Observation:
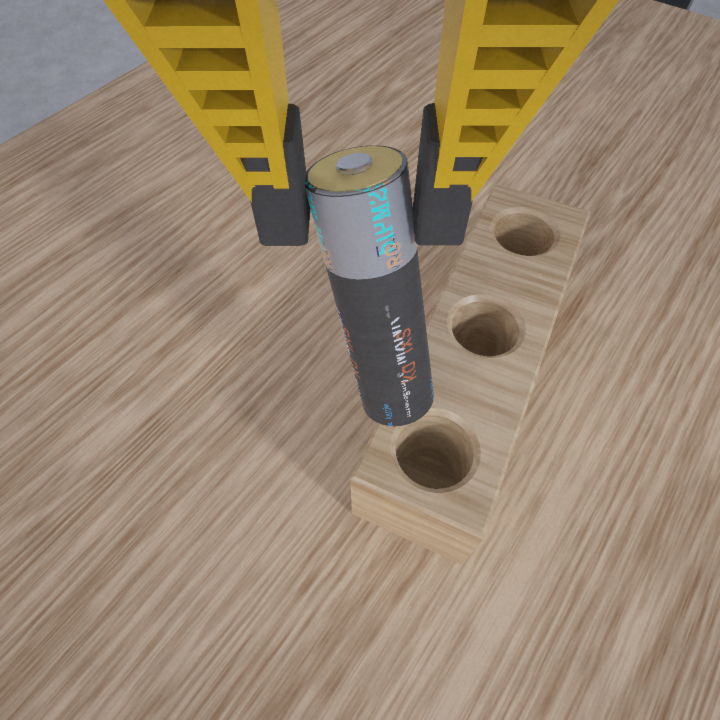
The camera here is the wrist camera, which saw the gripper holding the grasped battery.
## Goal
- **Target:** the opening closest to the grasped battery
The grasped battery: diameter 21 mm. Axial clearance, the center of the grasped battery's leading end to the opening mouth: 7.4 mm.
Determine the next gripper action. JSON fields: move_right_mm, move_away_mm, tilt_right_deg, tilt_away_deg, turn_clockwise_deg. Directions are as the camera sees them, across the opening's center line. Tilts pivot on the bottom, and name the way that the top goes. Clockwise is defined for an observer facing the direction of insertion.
{"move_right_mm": 13.7, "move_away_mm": -9.5, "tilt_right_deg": 13, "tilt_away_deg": -11, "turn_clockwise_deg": 0}

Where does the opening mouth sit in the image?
(435, 448)

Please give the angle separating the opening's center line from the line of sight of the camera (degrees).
24°

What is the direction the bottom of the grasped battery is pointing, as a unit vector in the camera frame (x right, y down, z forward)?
[0.17, 0.70, 0.69]

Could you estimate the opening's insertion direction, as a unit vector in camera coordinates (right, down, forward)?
[0.00, 0.52, 0.85]

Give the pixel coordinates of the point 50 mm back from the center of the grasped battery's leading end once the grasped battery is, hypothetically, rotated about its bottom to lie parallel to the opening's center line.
(412, 286)

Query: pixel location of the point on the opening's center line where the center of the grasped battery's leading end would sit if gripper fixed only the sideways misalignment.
(438, 438)

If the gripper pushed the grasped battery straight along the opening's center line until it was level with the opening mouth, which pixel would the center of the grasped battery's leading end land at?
(396, 409)

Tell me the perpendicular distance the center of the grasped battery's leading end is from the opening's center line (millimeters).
16.6 mm
